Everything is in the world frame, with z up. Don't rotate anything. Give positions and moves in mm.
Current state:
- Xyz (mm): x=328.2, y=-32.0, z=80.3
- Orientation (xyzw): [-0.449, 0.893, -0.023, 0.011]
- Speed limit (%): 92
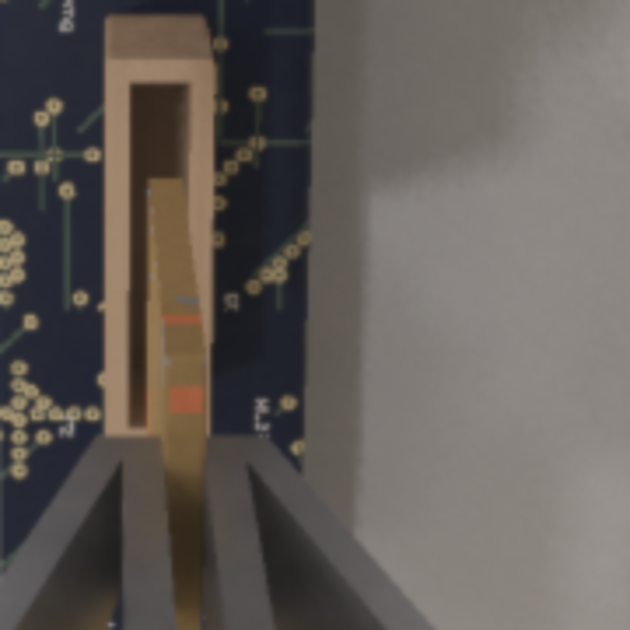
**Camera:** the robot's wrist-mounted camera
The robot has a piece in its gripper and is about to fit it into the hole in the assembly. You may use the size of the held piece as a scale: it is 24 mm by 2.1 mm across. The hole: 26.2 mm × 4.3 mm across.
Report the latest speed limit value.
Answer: 92%
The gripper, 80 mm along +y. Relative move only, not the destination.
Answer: x=0.0, y=80.0, z=0.0
